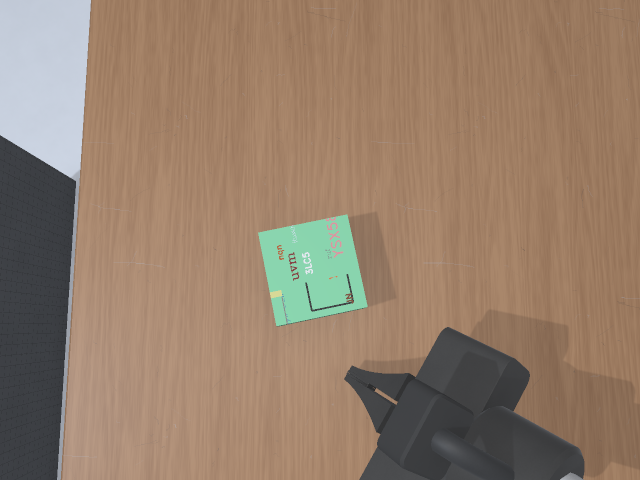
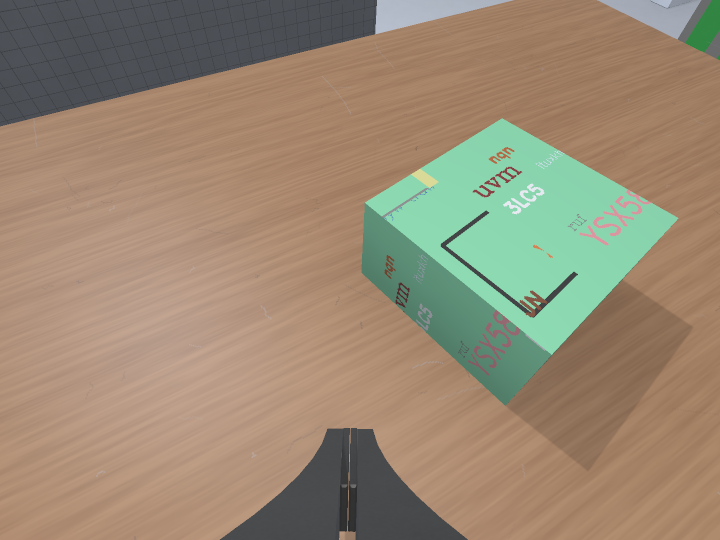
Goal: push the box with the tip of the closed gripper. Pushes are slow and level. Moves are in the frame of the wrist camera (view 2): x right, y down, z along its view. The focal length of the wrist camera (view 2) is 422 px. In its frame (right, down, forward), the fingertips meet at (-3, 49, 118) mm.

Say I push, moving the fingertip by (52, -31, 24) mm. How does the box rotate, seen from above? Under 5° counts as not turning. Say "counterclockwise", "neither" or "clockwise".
counterclockwise

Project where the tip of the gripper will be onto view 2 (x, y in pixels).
(506, 325)

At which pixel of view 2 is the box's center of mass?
(503, 248)

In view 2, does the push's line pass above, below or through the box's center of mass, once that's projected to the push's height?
Below it

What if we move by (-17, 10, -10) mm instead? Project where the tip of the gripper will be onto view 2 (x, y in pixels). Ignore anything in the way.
(282, 501)

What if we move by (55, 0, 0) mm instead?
(548, 447)

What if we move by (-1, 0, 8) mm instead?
(348, 435)

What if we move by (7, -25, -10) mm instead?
(378, 367)
